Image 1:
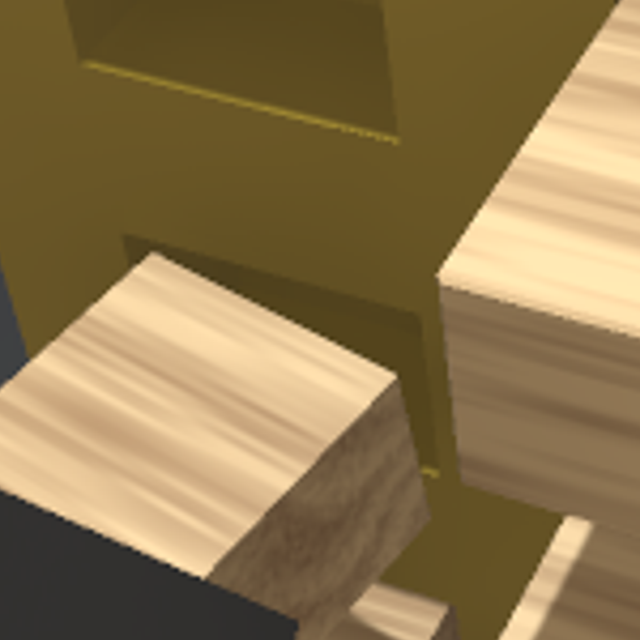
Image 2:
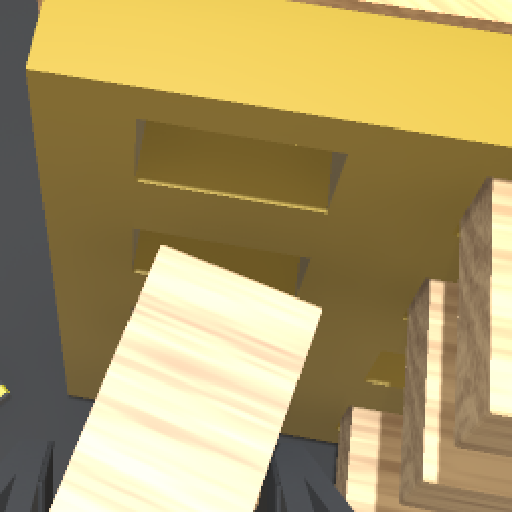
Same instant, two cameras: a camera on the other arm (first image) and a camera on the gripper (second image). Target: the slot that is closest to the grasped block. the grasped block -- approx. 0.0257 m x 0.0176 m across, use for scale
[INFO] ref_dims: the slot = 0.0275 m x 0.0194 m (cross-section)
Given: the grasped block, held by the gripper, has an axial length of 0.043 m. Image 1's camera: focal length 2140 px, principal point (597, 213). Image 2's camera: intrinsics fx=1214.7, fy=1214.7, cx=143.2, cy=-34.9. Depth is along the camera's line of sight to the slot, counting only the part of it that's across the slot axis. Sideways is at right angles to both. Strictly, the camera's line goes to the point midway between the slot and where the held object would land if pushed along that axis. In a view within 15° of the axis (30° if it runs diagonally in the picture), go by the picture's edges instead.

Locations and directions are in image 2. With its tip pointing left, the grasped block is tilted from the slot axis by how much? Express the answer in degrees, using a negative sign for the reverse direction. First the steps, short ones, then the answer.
Tip at (238, 291)
30 mm back along its center line: (166, 482)
If it were straight, that would be at (212, 494)
The difference has a component of 47.4 px left
At about 7.01 px/mm, that's 47.4 / 7.01 = 6.8 mm
Its rear end leans asin(6.8 / 30) = 13° that way, so its tip points right
Answer: -13

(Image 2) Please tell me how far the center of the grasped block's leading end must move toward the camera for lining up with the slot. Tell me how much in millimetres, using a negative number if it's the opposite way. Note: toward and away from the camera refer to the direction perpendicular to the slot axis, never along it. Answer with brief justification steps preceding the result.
Image 2: tip at (238, 291), slot at (216, 265)
Image 1: tip at (294, 383), slot at (282, 356)
Let g be the gap along the axis, d the offset away from image 2's camera, and s the offset to the right in image 2
s ≈ 4.0 mm
In image 2 it looks 3.3 mm out along the axis: 0.94 g + 0.35 d = 3.3
In image 1 it looks 2.0 mm across the axis (right is positive): 0.53 d + 0.85 s = 2.0
Solving: g = 4.5 mm, d = -2.6 mm
Answer: -2.6

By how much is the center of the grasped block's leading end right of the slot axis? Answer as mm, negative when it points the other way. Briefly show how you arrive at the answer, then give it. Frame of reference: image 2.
Tip at (238, 291), slot at (216, 265)
Gap along the axis ≈ 4.5 mm
Pushed straight in, it lands at (242, 263)
Its miss has a component of 25.2 px right
Scale that way ≈ 6.32 px/mm
Offset = 25.2 / 6.32 = 4.0 mm
Answer: 4.0

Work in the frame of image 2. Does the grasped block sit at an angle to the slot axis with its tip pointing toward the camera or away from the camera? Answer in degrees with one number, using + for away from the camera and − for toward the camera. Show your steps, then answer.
If it were straight, the grasped block would be seen about 70° from end-on
It's seen about 74° from end-on
Its rear end leans 74 - 70 = 4° away from the camera, so its tip points toward the camera
Answer: -4
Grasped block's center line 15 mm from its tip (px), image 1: (166, 510)
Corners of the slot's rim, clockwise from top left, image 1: (120, 231), (420, 314), (440, 477), (160, 393)
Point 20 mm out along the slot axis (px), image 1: (157, 530)
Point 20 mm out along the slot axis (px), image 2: (198, 391)
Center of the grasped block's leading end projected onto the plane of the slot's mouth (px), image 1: (320, 346)

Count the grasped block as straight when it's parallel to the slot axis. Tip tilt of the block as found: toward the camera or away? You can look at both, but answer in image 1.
As found, the tip is tilted 10° toward the camera.

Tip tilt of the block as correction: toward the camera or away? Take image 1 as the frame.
As correction, the tip should be tilted 10° away from the camera.
